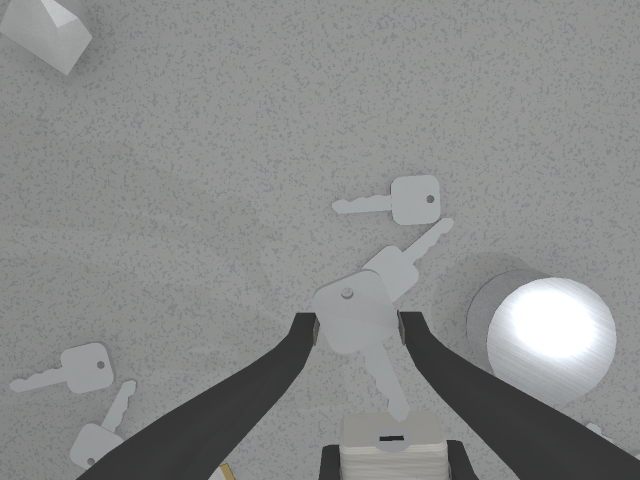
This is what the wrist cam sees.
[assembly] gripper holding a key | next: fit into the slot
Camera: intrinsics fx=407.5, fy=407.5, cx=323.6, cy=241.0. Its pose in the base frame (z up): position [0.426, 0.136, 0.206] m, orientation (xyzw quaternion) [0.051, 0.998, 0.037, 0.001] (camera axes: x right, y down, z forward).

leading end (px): (401, 418)
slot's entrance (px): (391, 438)
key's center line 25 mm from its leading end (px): (374, 355)
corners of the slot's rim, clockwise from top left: (379, 436), (403, 435), (404, 440), (379, 441)
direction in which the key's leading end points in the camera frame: [0.39, 0.91, 0.15]
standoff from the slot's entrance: 9.6 mm
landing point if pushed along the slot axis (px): (403, 443)
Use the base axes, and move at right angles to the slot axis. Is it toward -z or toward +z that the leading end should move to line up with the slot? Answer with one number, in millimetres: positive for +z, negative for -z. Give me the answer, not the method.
-3.1
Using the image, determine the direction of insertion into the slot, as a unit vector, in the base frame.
[0.00, 0.99, -0.12]
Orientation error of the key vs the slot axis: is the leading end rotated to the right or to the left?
right
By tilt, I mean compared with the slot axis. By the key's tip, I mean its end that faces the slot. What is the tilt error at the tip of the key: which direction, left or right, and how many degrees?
Right, 17°
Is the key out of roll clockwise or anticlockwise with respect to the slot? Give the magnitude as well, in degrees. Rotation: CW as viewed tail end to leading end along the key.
5° anticlockwise
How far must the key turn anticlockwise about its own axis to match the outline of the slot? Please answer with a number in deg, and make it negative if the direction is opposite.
-5
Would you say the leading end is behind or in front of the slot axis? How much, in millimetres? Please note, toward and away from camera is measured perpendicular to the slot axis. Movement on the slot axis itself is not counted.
2.6 mm in front
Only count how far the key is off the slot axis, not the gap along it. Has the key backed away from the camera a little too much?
No
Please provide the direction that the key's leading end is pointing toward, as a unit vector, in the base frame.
[-0.30, 0.95, -0.08]
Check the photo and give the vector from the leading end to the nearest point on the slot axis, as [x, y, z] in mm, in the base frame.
[3.6, -0.4, -3.1]
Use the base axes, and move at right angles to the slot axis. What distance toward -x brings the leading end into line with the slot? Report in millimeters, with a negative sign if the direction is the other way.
-3.6
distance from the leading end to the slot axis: 4.8 mm
